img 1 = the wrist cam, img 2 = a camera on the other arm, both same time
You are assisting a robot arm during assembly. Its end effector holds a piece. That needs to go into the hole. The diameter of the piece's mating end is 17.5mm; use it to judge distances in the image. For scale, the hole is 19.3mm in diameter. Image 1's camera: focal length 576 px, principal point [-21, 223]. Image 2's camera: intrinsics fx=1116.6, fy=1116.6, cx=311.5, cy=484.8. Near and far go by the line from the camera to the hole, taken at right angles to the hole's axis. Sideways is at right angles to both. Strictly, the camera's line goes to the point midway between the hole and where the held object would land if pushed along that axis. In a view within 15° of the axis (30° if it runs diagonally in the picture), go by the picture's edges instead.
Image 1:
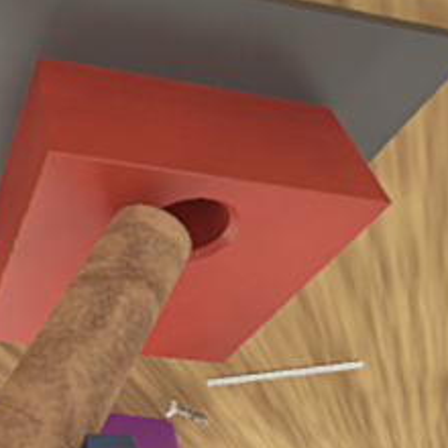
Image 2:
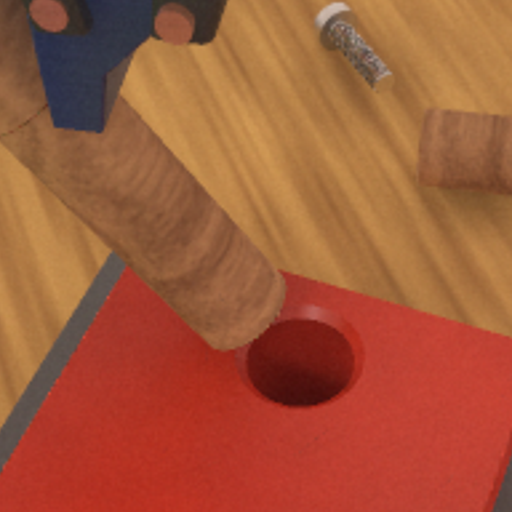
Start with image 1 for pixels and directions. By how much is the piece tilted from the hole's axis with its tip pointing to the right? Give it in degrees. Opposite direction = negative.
30
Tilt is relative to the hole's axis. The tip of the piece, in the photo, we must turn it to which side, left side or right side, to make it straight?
left
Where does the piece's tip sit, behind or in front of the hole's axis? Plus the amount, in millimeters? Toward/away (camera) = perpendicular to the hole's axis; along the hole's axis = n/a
In front, 8.2 mm
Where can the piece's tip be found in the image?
[151, 234]
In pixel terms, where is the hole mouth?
[188, 232]
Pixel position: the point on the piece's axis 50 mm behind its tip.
[40, 425]
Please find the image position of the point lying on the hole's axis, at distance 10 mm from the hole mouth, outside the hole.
[199, 267]
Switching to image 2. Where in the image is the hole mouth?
[300, 355]
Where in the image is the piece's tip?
[247, 312]
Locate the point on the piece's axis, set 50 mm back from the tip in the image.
[47, 103]
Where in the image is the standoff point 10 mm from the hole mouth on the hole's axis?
[299, 319]
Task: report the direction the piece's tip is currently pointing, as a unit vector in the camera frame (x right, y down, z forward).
[0.54, 0.50, 0.68]
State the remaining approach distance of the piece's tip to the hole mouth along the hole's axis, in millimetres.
4.4 mm
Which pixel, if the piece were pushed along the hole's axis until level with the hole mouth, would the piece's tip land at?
[248, 327]
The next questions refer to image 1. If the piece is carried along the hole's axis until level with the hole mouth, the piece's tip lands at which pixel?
[147, 219]
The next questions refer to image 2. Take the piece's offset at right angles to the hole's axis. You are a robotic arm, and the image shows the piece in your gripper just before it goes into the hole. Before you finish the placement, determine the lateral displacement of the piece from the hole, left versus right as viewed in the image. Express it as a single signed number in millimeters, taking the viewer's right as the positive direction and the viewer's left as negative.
-8.7 mm
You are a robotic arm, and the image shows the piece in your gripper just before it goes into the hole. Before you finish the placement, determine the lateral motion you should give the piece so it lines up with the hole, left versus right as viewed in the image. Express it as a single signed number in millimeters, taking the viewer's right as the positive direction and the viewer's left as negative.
+8.7 mm
